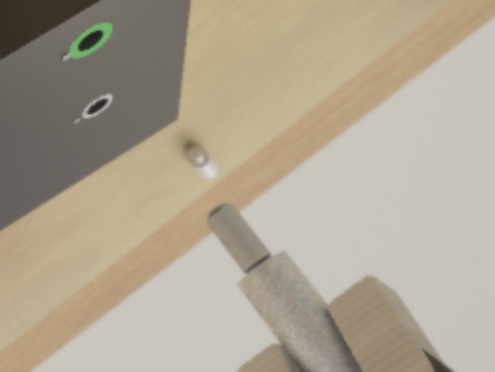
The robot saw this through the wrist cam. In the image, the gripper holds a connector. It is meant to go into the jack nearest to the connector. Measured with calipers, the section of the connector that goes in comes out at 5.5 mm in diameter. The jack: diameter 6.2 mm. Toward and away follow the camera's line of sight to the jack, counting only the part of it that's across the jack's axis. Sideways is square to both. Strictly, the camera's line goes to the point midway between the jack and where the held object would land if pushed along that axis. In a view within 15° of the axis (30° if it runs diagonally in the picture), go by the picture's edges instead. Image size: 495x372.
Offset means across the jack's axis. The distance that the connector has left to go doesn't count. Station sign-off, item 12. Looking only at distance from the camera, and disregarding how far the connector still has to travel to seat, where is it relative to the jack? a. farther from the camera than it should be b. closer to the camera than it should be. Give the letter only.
b
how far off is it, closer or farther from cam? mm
closer, 1.7 mm
